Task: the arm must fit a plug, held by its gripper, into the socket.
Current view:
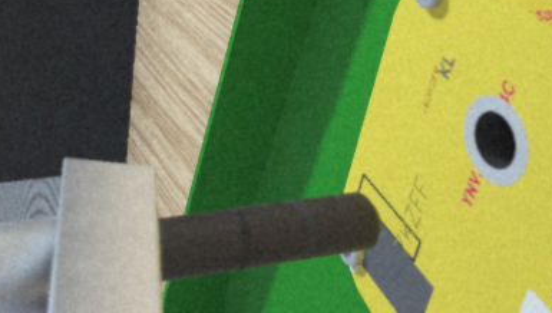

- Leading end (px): (368, 219)
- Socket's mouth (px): (494, 140)
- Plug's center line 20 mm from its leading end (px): (208, 242)
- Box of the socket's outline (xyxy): [474, 110, 516, 169]
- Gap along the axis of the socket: 16.1 mm
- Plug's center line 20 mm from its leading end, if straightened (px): (203, 241)
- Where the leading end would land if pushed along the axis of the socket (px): (491, 203)
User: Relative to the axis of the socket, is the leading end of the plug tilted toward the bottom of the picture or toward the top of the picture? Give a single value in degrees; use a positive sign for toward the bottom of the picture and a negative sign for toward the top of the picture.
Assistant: 0
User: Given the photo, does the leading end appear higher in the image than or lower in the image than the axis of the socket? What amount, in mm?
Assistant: 7.0 mm lower
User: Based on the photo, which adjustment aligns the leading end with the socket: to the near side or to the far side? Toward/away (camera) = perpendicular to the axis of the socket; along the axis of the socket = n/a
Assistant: Near side
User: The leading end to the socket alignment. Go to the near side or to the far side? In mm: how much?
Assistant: 3.2 mm to the near side
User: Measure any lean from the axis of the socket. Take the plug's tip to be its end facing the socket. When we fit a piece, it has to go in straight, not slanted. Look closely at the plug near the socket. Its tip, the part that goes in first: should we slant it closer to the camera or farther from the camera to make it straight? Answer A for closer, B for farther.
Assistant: A
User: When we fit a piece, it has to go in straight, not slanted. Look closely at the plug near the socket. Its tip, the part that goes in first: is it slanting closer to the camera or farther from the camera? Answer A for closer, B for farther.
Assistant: B
